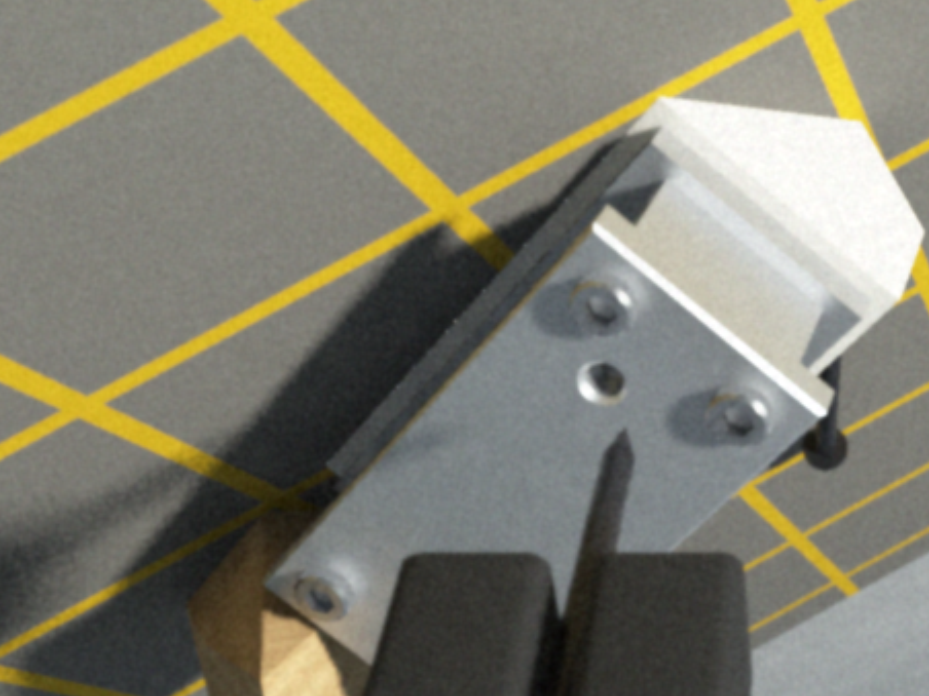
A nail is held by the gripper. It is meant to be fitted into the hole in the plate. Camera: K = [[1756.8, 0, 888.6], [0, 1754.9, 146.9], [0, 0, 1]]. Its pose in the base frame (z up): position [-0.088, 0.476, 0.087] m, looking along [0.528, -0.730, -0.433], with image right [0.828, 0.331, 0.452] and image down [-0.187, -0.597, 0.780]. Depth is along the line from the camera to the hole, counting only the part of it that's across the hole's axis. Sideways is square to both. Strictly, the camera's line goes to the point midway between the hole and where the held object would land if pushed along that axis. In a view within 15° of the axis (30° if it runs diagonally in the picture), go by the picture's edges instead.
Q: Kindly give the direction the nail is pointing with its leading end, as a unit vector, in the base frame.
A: [0.56, -0.38, -0.74]

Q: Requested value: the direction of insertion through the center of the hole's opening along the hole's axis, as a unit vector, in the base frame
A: [0.70, -0.31, -0.64]

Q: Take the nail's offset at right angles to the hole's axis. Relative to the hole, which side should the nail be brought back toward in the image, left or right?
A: Left

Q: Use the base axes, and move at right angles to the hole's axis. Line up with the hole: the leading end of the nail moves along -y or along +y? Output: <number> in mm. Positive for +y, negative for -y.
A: -2.3

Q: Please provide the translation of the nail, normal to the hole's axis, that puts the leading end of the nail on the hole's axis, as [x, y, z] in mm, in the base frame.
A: [-3.2, -2.3, -2.4]

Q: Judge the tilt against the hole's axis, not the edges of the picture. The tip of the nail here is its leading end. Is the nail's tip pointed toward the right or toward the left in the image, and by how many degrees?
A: Toward the left, 10°

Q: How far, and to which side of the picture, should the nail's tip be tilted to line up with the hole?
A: 10° to the right

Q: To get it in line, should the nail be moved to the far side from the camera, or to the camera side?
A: To the far side from the camera, 2.7 mm.

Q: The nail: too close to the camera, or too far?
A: Too close

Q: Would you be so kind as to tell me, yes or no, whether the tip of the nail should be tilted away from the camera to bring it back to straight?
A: No

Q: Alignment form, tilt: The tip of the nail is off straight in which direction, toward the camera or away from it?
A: The tip is off straight by 5° away from the camera.

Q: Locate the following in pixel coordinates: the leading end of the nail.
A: (625, 430)

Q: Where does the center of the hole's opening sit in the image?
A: (602, 383)

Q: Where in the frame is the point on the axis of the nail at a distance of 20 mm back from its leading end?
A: (589, 584)

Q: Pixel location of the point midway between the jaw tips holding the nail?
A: (582, 618)

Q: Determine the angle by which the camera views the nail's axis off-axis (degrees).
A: 37

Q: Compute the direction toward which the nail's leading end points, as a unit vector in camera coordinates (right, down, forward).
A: [0.00, -0.45, 0.89]

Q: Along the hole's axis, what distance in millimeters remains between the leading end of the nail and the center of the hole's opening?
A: 7.1 mm

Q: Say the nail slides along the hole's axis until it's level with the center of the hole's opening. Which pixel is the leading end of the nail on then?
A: (650, 384)

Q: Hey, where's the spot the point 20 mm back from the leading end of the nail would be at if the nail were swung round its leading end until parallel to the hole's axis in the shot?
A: (541, 581)

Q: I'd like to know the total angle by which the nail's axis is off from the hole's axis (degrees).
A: 11
